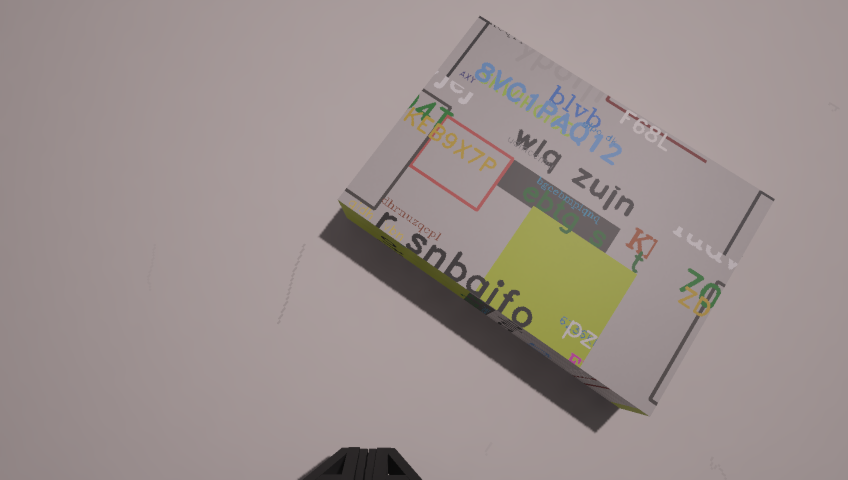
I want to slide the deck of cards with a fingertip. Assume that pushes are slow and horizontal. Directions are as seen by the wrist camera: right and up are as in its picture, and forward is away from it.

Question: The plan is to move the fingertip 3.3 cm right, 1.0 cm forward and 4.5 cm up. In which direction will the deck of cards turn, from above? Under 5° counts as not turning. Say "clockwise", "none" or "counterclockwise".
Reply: none
